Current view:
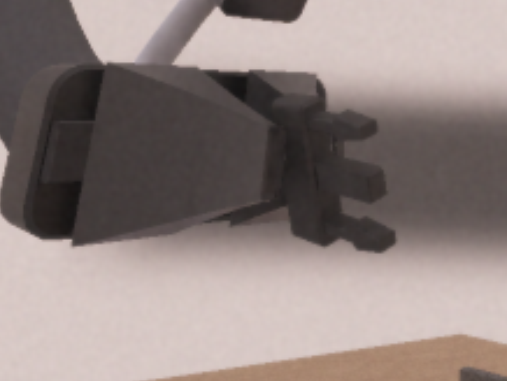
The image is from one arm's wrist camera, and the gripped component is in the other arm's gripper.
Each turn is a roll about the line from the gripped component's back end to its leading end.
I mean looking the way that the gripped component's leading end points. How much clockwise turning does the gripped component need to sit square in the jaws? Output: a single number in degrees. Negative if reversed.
-20
